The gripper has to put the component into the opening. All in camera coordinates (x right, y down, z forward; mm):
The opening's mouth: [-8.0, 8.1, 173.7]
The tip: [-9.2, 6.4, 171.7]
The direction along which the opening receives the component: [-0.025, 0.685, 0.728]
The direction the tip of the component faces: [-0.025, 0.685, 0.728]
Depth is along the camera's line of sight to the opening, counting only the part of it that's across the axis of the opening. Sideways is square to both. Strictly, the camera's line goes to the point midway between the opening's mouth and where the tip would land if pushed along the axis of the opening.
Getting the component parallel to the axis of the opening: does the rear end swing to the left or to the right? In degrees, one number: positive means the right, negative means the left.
0

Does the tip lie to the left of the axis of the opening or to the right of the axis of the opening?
Left

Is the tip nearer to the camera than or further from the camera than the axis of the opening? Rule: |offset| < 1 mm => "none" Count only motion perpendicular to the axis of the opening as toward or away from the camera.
none
